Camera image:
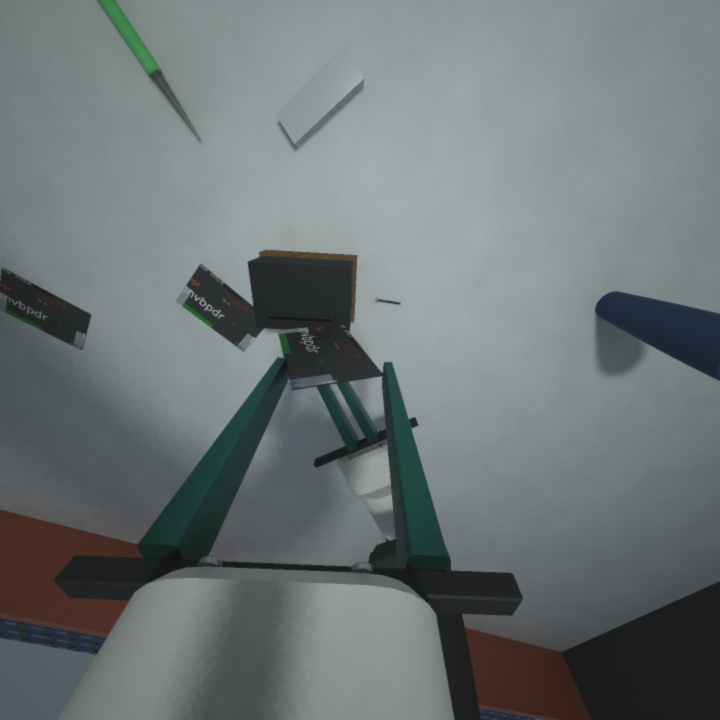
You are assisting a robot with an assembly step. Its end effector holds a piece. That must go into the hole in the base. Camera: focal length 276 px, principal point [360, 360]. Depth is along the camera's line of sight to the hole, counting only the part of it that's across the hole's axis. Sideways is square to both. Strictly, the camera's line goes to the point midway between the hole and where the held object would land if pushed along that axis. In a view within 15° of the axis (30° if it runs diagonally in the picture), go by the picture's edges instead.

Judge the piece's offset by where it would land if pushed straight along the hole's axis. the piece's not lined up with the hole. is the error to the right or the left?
to the right

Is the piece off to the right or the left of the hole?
It's off to the right.

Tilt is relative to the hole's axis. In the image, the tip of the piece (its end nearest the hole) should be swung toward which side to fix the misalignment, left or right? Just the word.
right
